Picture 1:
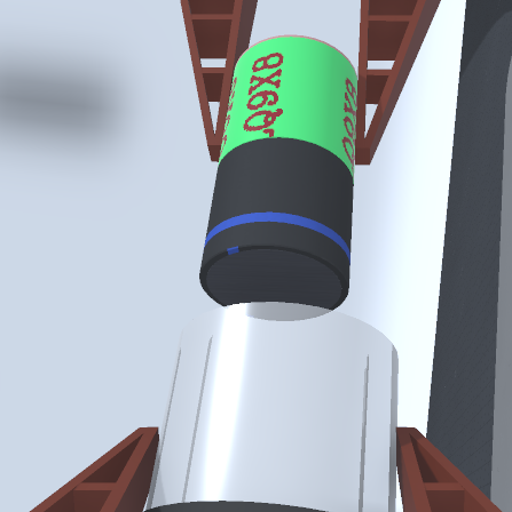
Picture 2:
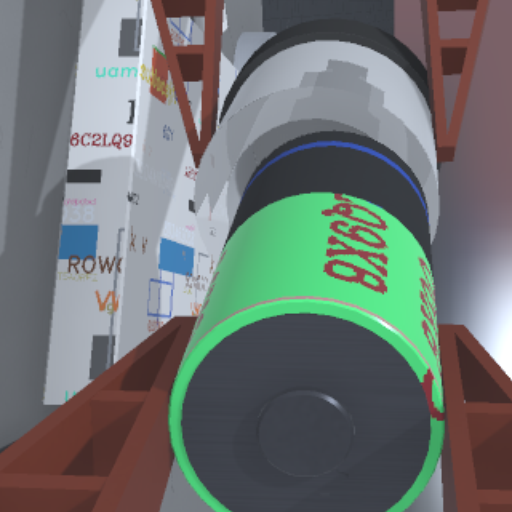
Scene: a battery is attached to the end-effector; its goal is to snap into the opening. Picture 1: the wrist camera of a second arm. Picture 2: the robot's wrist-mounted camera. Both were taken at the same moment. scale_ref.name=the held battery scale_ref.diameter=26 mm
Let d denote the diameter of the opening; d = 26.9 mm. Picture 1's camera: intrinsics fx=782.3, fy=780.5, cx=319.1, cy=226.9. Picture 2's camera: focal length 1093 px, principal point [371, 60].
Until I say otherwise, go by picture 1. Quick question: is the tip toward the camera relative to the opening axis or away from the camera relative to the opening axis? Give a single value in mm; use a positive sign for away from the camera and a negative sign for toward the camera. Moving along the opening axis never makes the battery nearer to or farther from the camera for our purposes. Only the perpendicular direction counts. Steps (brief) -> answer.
Picture 1: tip at [273, 287], opening at [288, 355]
Picture 2: tip at [334, 219], opening at [316, 204]
Let g be the gap along the axis, d the offset away from picture 1's camera, and s the offset to the right in picture 1
s ≈ -3.8 mm
In picture 1 it looks 11.4 mm out along the axis: 0.91 g - 0.42 d - 0.01 s = 11.4
In picture 2 it looks 1.4 mm out along the axis: 0.38 g + 0.88 d + 0.3 s = 1.4
Solving: g = 11.5 mm, d = -2.1 mm
So: -2.1
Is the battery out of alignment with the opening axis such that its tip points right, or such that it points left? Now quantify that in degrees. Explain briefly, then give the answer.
Tip at [273, 287]
50 mm back along its center line: [296, 81]
If it were straight, that would be at [299, 80]
The difference has a component of 3.4 px left
At about 4.79 px/mm, that's 3.4 / 4.79 = 0.7 mm
Its rear end leans asin(0.7 / 50) = 1° that way, so its tip points right
So: Right, 1°
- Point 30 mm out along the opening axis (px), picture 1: [303, 210]
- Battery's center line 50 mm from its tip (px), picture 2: [305, 427]
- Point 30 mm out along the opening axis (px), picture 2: [295, 296]
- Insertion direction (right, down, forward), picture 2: [0.04, -0.24, 0.97]
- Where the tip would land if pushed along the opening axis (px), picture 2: [339, 189]
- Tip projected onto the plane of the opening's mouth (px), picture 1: [266, 347]
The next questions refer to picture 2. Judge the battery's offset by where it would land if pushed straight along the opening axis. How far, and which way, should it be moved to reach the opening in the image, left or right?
3.0 mm left
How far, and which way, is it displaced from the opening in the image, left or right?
3.0 mm right
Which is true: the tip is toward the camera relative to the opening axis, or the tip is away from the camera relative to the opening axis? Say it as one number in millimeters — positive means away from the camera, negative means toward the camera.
-3.1
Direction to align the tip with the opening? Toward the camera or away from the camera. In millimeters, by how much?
Away, 3.1 mm
